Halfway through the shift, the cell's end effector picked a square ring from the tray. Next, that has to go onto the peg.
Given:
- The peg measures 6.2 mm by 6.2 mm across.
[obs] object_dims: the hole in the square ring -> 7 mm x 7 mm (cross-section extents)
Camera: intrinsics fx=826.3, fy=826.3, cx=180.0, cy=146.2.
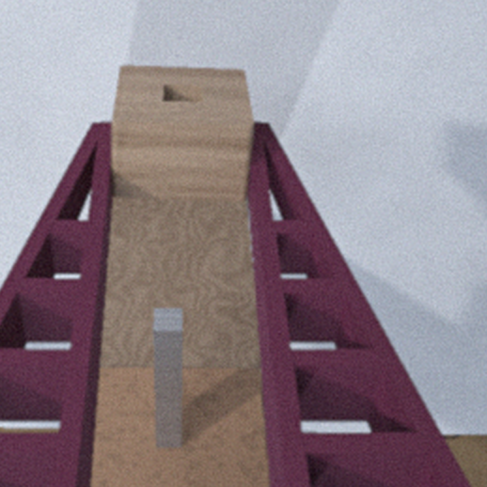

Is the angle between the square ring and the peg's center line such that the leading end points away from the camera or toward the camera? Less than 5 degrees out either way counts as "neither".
Toward
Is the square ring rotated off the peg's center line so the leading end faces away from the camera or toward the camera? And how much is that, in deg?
Toward, 10 degrees
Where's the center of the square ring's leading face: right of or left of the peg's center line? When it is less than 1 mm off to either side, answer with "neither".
Right
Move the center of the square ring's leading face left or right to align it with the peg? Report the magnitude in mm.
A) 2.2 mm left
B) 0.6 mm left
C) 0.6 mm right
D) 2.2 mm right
A
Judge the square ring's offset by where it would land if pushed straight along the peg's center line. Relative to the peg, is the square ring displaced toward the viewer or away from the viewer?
Away from the viewer
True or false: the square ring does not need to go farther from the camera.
True
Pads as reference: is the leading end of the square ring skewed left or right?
Left
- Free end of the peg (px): x=168, y=319
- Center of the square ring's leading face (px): x=179, y=166
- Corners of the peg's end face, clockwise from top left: x=154, y=308, x=182, y=308, x=182, y=331, x=153, y=331
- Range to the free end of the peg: 18.1 cm
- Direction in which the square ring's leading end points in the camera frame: [-0.04, 0.88, 0.48]
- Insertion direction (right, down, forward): [-0.01, 0.78, 0.62]
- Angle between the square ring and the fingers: 102 degrees
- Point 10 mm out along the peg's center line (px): x=168, y=288
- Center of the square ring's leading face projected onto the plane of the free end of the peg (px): x=178, y=307
